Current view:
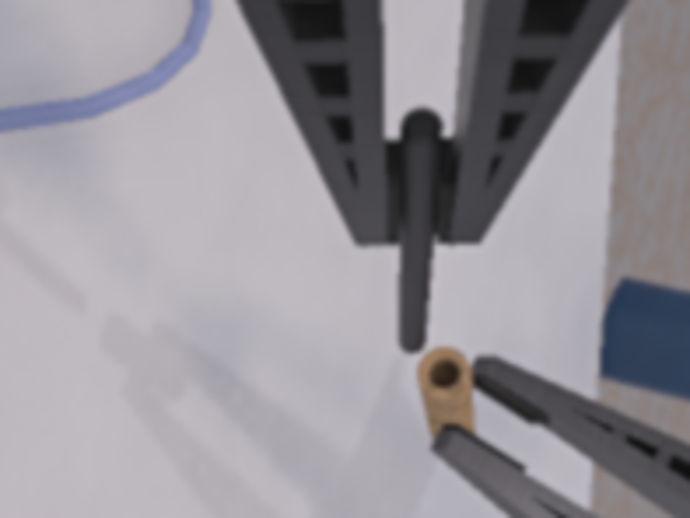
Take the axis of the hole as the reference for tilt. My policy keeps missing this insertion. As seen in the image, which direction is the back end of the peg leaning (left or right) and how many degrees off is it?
Right, 5 degrees

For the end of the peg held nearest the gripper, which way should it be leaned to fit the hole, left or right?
left

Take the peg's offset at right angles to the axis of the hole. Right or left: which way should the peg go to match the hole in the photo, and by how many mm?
Right, 4.0 mm

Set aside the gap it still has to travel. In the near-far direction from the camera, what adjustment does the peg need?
Move it nearer the camera.
